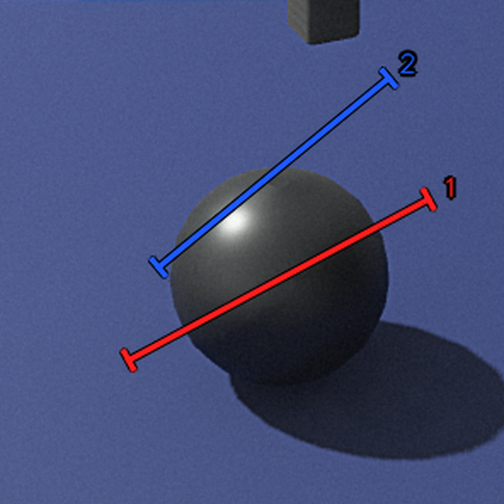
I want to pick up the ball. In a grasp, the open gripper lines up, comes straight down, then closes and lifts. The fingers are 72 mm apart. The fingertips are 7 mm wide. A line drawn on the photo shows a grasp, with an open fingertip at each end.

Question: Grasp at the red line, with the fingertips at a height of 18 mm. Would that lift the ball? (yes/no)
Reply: yes
